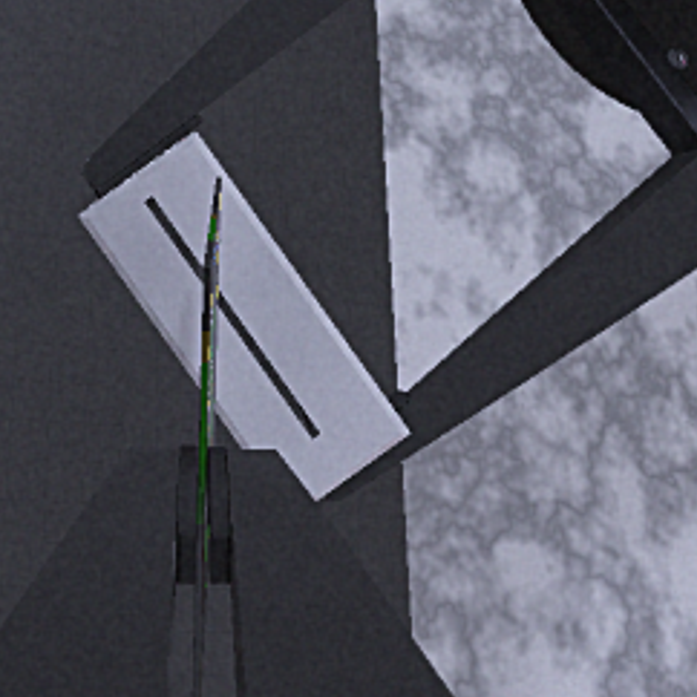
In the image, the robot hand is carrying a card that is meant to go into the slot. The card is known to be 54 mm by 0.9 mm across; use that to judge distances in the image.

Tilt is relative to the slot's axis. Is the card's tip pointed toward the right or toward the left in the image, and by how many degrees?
Toward the right, 2°

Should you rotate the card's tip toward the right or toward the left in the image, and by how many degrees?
Toward the left, 2°

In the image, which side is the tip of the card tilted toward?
Right

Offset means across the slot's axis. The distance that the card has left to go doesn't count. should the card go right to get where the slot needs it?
yes

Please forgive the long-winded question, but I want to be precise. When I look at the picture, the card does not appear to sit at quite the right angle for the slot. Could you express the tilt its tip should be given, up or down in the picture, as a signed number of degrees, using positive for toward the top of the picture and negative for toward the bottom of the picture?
-4°

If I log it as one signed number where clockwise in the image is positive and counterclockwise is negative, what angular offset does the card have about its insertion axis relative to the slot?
37°

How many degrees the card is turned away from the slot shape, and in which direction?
37° clockwise

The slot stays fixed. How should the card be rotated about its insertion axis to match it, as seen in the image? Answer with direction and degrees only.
counterclockwise 37 degrees
